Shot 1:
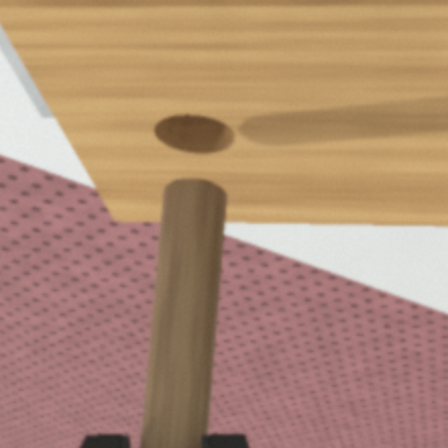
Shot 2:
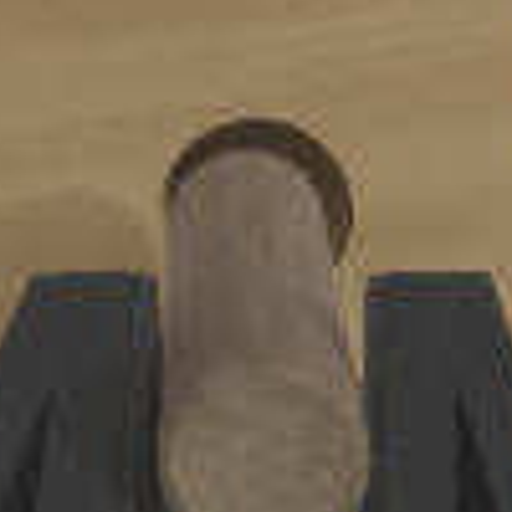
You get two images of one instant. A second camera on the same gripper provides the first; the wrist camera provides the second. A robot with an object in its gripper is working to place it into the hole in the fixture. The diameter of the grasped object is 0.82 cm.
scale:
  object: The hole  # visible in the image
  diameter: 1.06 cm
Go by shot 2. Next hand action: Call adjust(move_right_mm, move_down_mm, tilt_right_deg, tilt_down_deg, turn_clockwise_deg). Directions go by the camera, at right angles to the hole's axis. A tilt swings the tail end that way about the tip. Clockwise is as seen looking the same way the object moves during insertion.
adjust(0.7, 0.7, 0, 0, 0)
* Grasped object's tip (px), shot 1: (195, 190)
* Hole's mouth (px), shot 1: (195, 134)
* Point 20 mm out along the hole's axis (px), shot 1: (182, 281)
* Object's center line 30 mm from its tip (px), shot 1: (176, 416)
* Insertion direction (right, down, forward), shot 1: [0.07, -0.98, 0.20]
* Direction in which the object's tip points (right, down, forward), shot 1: [0.07, -0.98, 0.20]
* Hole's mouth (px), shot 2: (256, 213)
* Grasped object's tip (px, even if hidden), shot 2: (246, 225)
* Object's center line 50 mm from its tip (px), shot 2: (264, 453)
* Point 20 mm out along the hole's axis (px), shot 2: (263, 285)
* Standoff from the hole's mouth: 7.3 mm
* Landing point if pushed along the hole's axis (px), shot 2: (244, 201)
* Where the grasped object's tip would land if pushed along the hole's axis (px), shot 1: (200, 137)
